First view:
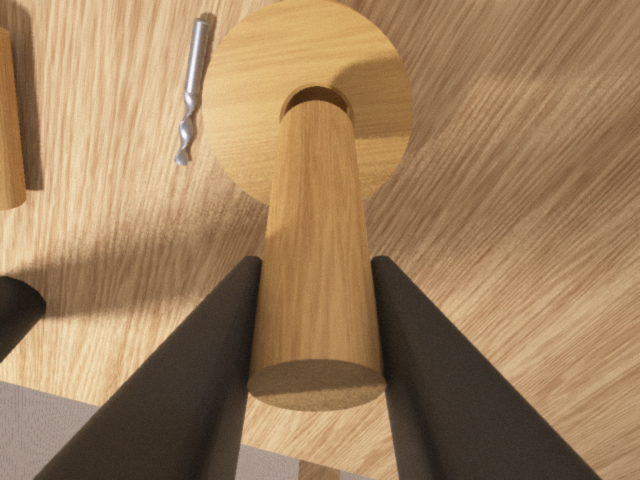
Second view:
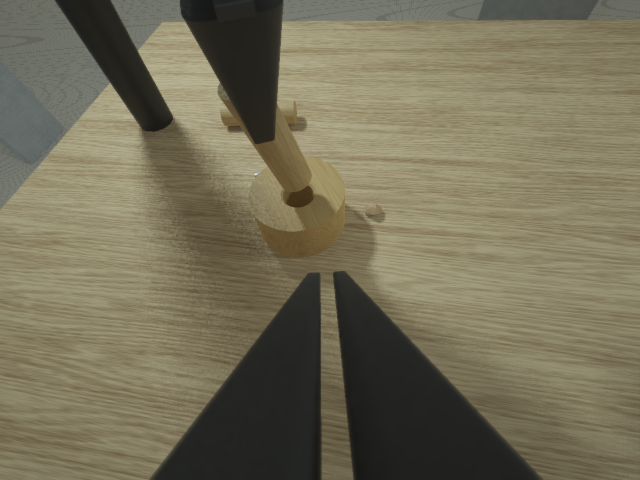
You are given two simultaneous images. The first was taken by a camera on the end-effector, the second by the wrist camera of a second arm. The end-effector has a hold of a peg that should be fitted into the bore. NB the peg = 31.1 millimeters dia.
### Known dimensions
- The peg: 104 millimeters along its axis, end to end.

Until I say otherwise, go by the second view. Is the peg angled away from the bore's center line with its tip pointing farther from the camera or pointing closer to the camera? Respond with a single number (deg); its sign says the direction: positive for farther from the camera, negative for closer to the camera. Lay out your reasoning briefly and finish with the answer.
Tip at [296, 178]
30 mm back along its center line: [283, 157]
If it were straight, that would be at [291, 153]
The difference has a component of 1.6 px closer to the camera
At about 0.82 px/mm, that's 1.6 / 0.82 = 2.0 mm
Its tail end leans asin(2.0 / 30) = 4° that way, so its tip points farther from the camera
Answer: 4
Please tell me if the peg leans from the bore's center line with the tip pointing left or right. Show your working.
Tip at [296, 178]
30 mm back along its center line: [283, 157]
If it were straight, that would be at [291, 153]
The difference has a component of 8.2 px left
At about 1.18 px/mm, that's 8.2 / 1.18 = 6.9 mm
Its tail end leans asin(6.9 / 30) = 13° that way, so its tip points right
Answer: Right
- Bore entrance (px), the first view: [317, 122]
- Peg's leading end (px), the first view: [316, 136]
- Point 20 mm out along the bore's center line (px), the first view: [315, 136]
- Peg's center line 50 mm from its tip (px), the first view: [316, 221]
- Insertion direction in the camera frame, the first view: [0.03, -0.56, 0.83]
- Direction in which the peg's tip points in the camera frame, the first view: [-0.01, -0.74, 0.67]
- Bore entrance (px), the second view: [298, 193]
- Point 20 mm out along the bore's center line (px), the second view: [295, 180]
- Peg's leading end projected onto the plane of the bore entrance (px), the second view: [299, 194]
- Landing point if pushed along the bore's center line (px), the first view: [318, 120]
